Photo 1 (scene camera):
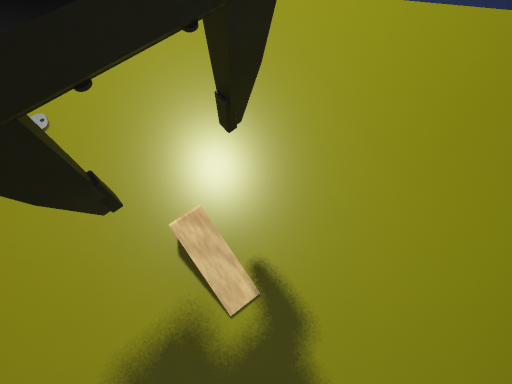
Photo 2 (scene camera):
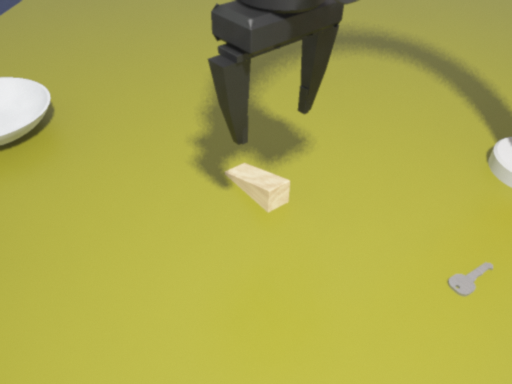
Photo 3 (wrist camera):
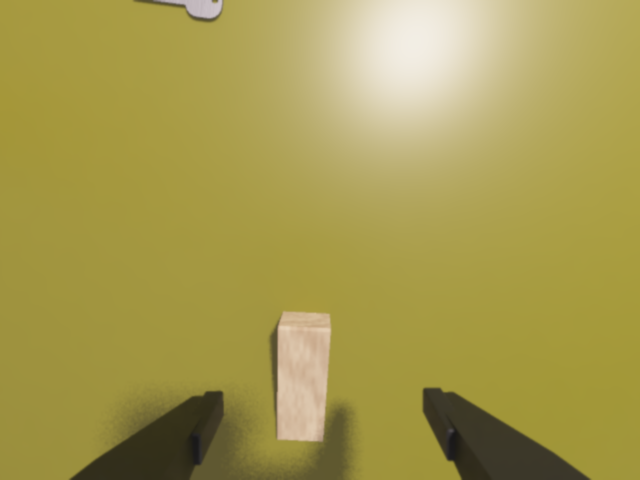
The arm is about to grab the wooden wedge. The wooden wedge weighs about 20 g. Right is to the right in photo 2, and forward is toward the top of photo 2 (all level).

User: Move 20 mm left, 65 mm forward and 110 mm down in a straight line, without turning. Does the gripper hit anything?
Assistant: Yes.
